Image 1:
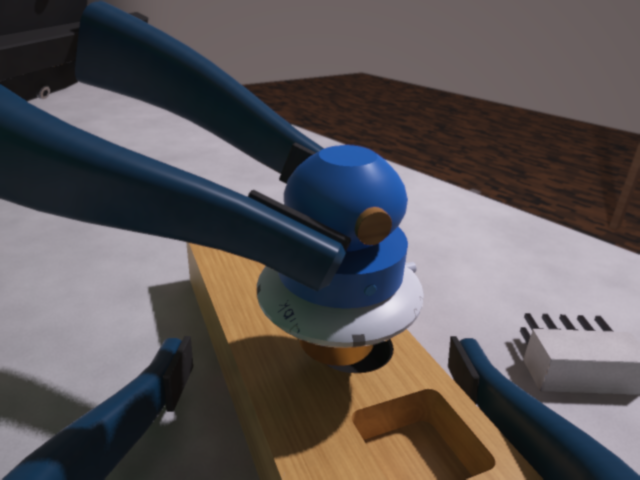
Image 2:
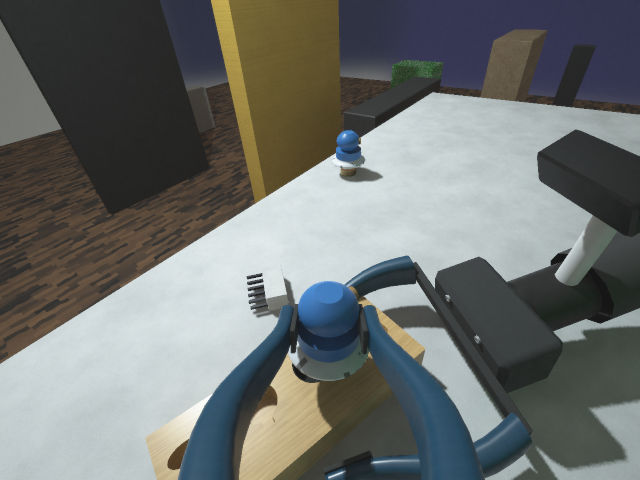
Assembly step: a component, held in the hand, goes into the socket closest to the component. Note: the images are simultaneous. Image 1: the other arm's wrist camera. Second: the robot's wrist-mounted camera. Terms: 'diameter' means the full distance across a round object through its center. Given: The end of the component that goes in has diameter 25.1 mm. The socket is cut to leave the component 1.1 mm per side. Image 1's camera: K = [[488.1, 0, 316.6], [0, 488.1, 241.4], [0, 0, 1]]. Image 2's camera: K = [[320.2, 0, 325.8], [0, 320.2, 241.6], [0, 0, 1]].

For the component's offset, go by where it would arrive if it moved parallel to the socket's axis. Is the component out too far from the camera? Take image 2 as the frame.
No
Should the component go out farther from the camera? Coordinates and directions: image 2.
Yes
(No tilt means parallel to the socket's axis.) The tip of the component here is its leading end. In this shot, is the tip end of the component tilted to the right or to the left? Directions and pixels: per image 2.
It's tilted to the left.
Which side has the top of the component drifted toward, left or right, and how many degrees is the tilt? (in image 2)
Right, 3°
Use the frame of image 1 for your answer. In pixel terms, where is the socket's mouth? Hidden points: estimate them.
(352, 344)
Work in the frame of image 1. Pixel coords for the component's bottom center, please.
(336, 339)
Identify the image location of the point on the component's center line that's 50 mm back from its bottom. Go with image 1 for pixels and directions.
(344, 204)
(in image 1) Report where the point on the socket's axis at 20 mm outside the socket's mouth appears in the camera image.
(357, 298)
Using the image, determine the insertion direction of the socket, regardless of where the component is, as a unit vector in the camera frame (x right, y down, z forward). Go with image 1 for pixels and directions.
[-0.04, 0.88, 0.47]
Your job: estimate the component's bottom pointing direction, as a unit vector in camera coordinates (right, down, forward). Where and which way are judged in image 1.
[-0.03, 0.86, 0.51]
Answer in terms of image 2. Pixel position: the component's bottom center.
(328, 359)
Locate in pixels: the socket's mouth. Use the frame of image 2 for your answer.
(313, 362)
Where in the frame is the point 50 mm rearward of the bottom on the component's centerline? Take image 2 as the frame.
(328, 310)
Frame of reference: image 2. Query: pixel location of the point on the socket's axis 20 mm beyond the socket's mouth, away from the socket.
(310, 345)
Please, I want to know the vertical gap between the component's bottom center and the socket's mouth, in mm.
9.6 mm
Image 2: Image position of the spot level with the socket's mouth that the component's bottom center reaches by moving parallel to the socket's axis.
(328, 367)
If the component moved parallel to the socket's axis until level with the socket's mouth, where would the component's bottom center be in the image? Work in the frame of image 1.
(334, 361)
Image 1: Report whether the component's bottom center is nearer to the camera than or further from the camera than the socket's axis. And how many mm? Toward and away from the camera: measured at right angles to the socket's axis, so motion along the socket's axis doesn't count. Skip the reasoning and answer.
nearer, 10.0 mm
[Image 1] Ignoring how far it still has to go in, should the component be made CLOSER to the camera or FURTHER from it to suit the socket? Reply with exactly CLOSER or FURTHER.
FURTHER
